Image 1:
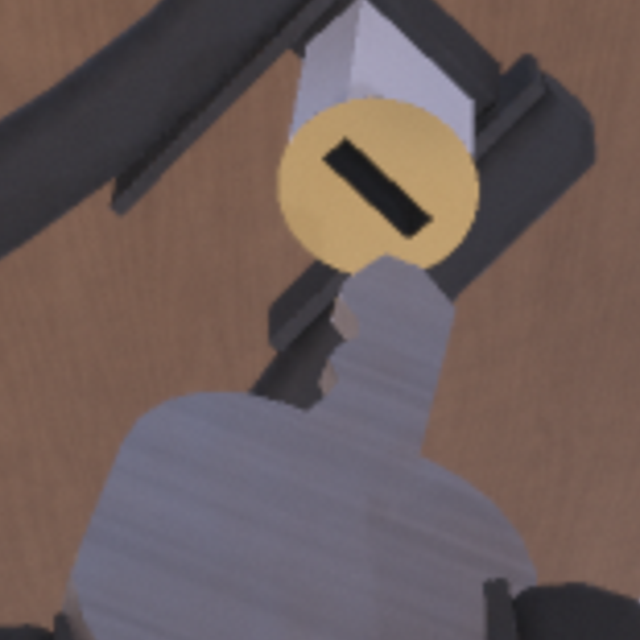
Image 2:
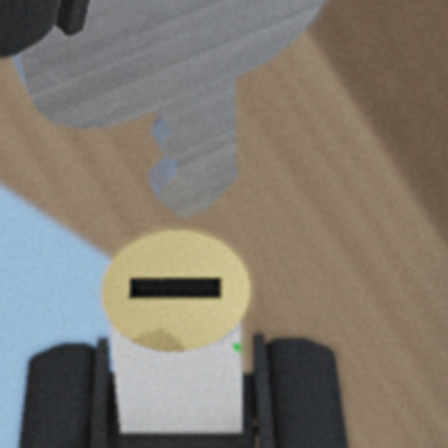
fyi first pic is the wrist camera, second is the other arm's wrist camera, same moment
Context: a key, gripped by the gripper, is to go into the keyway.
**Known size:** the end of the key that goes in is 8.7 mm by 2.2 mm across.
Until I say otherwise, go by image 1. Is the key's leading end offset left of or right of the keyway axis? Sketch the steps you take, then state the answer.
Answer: Tip at [398, 272], keyway at [377, 188]
Gap along the axis ≈ 11.2 mm
Pushed straight in, it lands at [404, 196]
Its miss has a component of 28.0 px right
Scale that way ≈ 13.75 px/mm
Offset = 28.0 / 13.75 = 2.0 mm
So: right

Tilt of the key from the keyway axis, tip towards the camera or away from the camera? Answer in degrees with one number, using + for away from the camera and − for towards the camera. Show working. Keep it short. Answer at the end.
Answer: If it were straight, the key would be seen about 29° from end-on
It's seen about 37° from end-on
Its rear end leans 37 - 29 = 8° away from the camera, so its tip points towards the camera
So: -8

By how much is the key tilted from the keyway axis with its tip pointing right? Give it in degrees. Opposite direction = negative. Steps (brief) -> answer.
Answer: Tip at [398, 272]
30 mm back along its center line: [312, 570]
If it were straight, that would be at [376, 527]
The difference has a component of 59.4 px left
At about 17.14 px/mm, that's 59.4 / 17.14 = 3.5 mm
Its rear end leans asin(3.5 / 30) = 7° that way, so its tip points right
So: 7

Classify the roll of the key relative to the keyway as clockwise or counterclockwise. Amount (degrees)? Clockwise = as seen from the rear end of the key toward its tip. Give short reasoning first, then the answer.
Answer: Across its tip, its midline runs from [380, 265] to [416, 279]
Matched to the keyway, that would run from [385, 259] to [411, 284]
So it's rolled about 27° counterclockwise
So: 27 deg counterclockwise
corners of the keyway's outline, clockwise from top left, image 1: [320, 158], [346, 136], [434, 218], [408, 240]
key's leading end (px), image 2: [190, 204]
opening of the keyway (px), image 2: [175, 288]
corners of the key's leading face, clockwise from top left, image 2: [173, 200], [198, 189], [208, 207], [183, 218]
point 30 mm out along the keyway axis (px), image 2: [162, 62]
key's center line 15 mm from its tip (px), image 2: [184, 110]
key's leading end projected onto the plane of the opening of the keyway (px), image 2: [194, 280]
